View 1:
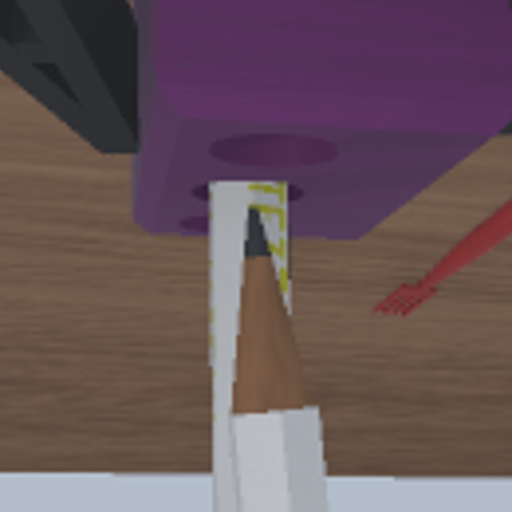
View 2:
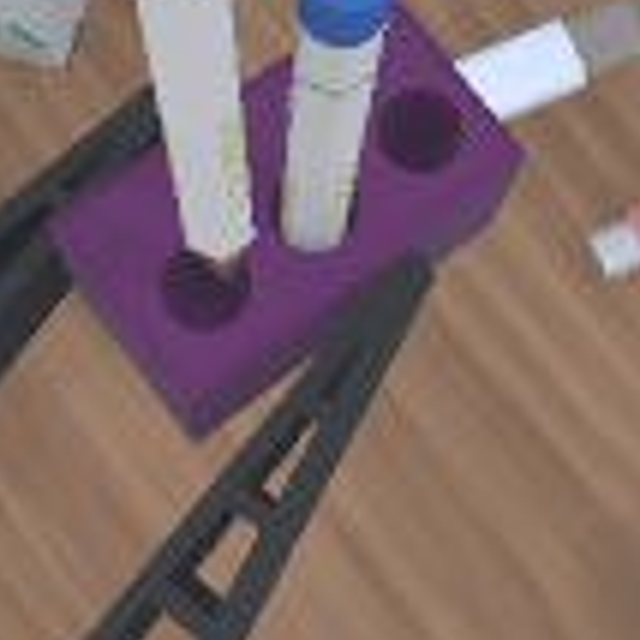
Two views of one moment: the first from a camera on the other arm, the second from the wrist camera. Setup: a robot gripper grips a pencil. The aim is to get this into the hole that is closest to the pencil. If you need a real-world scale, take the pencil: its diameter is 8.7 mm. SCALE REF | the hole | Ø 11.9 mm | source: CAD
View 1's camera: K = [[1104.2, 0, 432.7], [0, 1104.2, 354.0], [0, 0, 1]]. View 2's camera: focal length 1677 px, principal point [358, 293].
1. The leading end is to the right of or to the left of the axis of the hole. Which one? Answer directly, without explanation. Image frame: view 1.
left
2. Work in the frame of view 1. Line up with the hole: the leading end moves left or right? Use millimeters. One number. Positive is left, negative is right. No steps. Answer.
-2
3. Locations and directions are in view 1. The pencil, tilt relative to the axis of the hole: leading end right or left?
left
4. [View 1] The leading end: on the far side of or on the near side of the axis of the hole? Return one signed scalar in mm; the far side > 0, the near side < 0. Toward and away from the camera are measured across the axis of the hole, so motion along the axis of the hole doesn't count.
2
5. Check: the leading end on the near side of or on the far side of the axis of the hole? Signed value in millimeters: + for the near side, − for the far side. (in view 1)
-2
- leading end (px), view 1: [253, 207]
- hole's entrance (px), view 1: [274, 151]
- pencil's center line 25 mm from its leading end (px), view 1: [279, 483]
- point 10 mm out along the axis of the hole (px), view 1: [276, 262]
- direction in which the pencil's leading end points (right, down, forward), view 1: [-0.10, -0.99, 0.03]
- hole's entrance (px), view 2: [205, 286]
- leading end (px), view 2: [226, 277]
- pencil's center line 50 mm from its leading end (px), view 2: [201, 112]
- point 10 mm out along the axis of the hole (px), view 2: [203, 266]
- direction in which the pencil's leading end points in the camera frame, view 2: [-0.03, 0.31, 0.95]
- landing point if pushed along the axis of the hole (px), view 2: [227, 286]
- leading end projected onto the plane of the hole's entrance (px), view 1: [252, 156]
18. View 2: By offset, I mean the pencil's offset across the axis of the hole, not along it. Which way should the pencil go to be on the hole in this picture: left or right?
left
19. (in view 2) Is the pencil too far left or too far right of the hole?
right
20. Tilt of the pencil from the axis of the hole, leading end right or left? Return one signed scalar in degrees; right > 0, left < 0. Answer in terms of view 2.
2
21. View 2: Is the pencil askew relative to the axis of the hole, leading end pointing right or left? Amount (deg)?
right, 2°
